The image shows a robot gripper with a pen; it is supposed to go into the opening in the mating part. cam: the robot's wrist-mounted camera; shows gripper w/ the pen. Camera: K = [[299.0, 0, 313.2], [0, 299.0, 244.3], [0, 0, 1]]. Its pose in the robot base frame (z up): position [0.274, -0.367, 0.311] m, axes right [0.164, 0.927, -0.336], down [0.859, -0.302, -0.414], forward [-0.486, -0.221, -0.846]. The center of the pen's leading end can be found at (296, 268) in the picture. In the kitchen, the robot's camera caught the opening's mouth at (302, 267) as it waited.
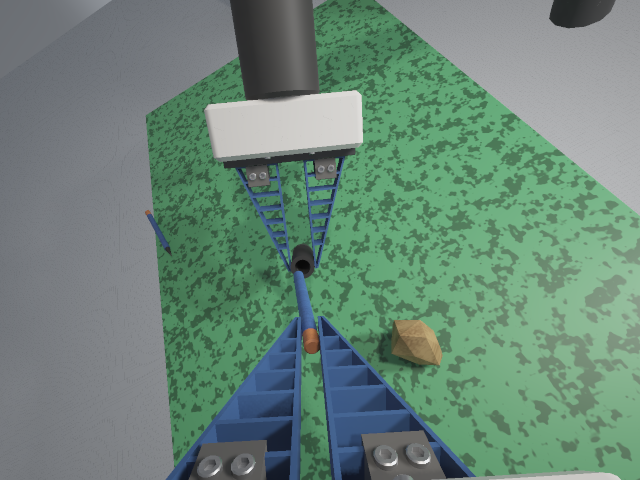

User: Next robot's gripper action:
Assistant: Swing the pen's rear end 5 degrees left, pivoting on its leading end. Move the pen 4.8 mm right. Then push it straight in.

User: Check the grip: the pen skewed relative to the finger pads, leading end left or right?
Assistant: left

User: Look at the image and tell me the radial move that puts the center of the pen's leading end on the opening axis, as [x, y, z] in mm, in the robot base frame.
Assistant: [2.4, 3.6, -3.0]

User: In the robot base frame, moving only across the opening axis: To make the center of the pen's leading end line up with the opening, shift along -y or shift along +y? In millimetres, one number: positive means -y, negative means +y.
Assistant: -3.6

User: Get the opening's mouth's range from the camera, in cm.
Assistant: 26.8 cm

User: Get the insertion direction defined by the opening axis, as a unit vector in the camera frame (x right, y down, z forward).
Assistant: [-0.03, -0.21, 0.98]

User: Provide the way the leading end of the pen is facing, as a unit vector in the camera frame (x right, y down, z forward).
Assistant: [-0.12, -0.24, 0.96]

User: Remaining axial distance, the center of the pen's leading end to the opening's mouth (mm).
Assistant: Can't tell exactly at this size: roughly 4 to 32 mm. A closer look would settle it.

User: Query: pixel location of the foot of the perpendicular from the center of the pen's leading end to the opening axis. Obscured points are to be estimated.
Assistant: (302, 271)

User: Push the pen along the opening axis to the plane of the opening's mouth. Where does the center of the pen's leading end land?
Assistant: (297, 264)

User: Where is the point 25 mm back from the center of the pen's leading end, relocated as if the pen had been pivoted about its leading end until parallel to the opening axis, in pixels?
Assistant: (296, 278)
